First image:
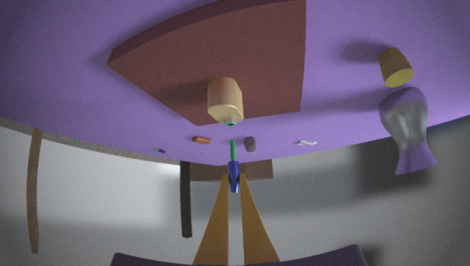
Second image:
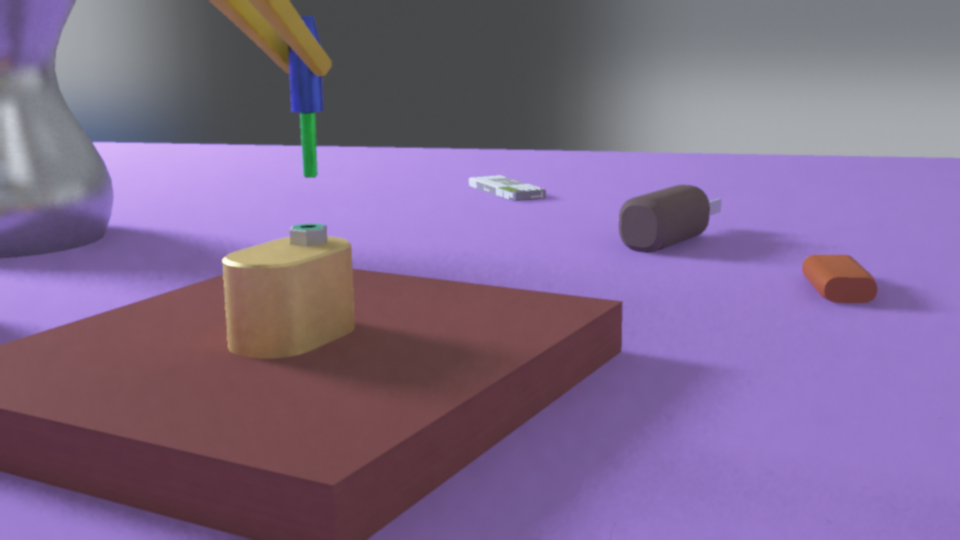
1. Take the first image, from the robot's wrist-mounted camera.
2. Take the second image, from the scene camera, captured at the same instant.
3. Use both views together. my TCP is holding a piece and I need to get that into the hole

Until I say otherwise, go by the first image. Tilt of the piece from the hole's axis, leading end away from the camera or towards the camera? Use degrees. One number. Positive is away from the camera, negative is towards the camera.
0.0
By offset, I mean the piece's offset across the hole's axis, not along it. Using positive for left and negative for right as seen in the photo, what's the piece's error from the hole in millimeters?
-1 mm
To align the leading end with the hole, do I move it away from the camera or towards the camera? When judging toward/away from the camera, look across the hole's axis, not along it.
Towards
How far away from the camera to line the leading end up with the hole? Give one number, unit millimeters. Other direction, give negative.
-2
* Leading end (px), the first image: [232, 140]
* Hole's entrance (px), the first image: [230, 124]
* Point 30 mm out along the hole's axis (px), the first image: [231, 160]
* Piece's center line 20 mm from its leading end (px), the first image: [233, 164]
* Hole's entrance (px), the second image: [308, 226]
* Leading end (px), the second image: [310, 177]
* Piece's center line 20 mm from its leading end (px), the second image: [307, 103]
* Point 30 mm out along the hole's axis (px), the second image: [303, 116]
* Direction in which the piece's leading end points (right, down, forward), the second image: [0.01, 0.97, 0.23]
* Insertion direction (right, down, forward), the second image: [0.01, 0.97, 0.23]
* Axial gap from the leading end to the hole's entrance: 13 mm
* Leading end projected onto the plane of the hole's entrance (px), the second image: [312, 224]
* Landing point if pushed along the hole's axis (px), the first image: [231, 125]
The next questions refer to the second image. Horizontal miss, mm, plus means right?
1 mm
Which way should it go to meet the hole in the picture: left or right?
Left
